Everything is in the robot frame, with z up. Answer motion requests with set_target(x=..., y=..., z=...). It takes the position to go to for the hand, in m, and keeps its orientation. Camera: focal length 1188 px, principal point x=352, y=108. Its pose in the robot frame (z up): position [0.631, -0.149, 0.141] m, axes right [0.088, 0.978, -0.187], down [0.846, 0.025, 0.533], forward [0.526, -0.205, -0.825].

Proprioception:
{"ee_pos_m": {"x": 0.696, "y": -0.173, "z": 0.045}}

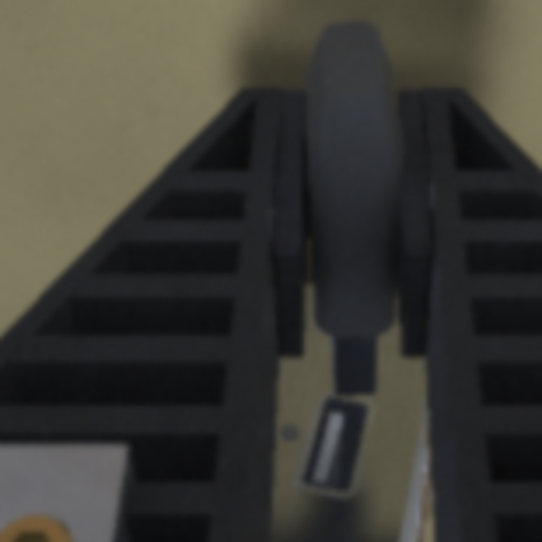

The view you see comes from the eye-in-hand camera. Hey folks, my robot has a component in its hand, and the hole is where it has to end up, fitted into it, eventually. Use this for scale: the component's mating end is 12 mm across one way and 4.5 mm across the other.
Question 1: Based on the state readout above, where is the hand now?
{"x": 0.696, "y": -0.173, "z": 0.045}

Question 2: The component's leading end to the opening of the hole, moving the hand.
set_target(x=0.706, y=-0.175, z=0.050)

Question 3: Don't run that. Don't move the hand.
set_target(x=0.696, y=-0.173, z=0.045)
